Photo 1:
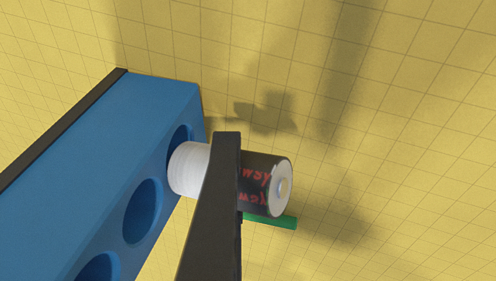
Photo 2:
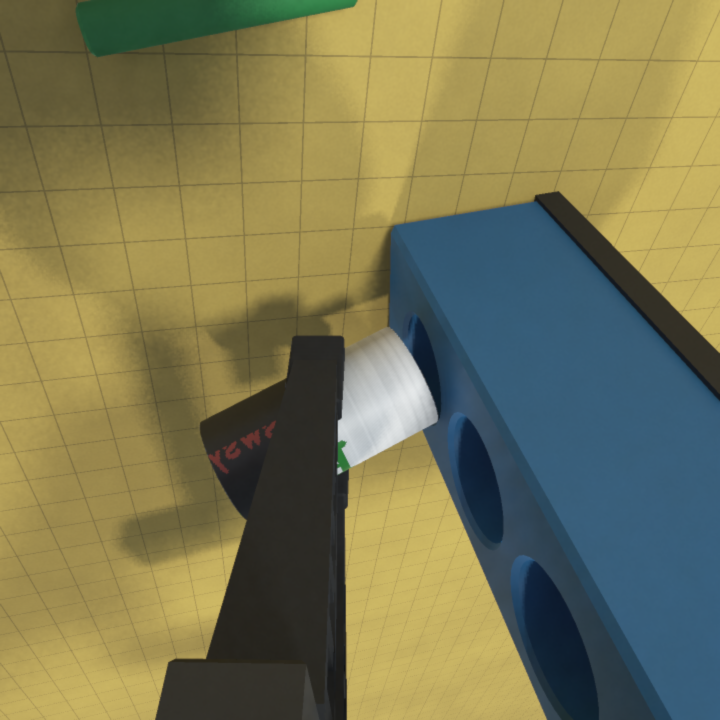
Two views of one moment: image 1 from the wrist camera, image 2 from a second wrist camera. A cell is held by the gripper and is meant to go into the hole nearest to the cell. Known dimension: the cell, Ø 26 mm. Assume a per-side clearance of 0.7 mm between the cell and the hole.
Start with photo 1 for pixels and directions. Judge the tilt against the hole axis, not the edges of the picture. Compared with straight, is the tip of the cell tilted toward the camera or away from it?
The tip is tilted 16° away from the camera.

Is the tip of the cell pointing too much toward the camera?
No

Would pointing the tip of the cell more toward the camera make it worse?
No

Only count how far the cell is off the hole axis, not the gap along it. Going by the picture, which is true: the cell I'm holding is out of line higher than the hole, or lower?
lower

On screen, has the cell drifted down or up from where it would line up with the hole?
Down

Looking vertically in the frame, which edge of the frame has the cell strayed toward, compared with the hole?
The bottom edge
